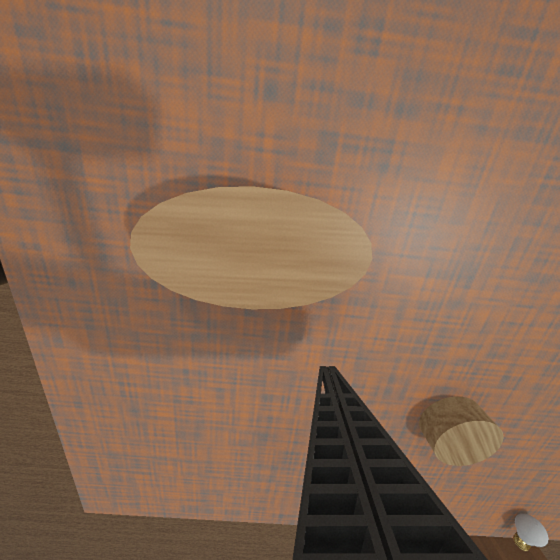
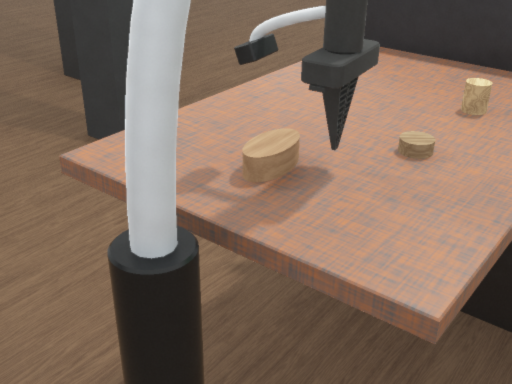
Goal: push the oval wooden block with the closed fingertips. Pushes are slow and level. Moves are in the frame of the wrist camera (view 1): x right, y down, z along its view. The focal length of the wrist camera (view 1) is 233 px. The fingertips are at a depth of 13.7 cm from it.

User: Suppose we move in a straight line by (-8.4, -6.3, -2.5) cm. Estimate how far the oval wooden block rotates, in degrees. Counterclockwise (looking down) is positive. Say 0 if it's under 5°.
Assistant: -17

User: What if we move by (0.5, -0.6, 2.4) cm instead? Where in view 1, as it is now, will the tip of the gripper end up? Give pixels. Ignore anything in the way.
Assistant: (327, 347)

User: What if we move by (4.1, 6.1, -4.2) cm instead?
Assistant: (447, 555)

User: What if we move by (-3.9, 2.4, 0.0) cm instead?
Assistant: (260, 411)
